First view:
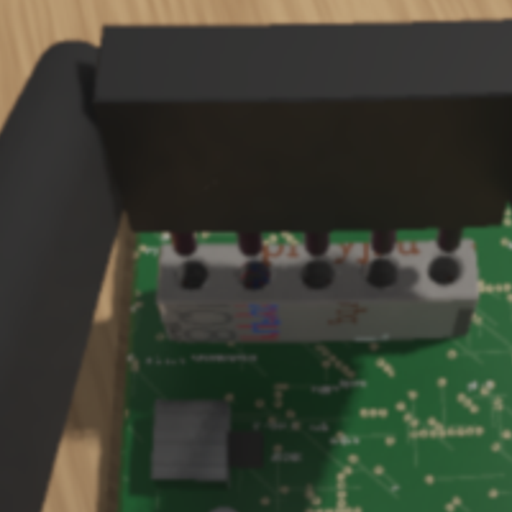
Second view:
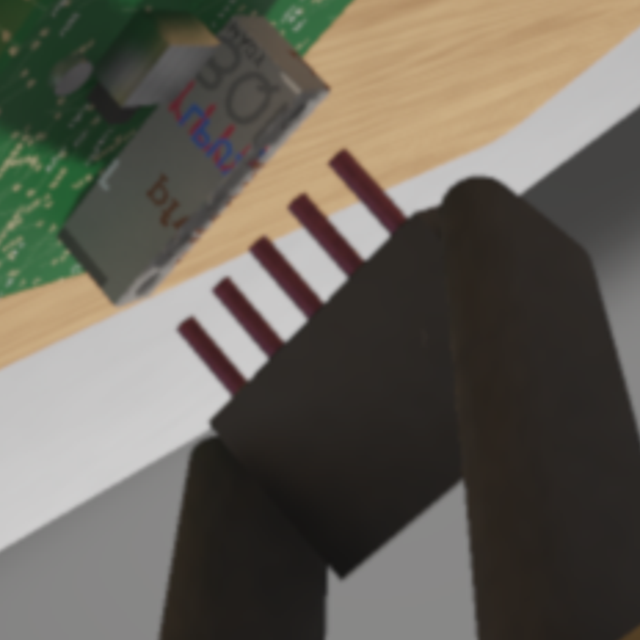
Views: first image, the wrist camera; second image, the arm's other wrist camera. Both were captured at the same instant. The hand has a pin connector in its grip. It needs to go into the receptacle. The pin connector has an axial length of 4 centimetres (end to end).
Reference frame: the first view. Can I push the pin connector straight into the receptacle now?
Yes. It's lined up and straight, so slide it straight in.
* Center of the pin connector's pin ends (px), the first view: (316, 245)
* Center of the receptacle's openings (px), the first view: (317, 272)
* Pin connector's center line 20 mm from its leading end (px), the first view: (315, 165)
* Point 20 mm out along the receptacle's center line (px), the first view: (316, 199)
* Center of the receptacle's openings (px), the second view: (219, 202)
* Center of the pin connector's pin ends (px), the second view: (257, 242)
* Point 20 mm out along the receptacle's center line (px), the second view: (320, 318)
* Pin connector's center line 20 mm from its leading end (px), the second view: (358, 360)
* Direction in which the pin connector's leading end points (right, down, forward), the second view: [-0.65, -0.76, 0.08]
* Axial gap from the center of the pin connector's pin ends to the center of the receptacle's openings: 7.2 mm
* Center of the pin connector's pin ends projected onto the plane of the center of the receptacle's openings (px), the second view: (221, 202)
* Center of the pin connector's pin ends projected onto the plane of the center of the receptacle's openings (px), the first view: (317, 269)
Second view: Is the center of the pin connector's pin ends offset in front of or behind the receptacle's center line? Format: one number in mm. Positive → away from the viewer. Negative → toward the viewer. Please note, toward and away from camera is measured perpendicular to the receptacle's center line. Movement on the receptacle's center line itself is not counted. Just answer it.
0.3
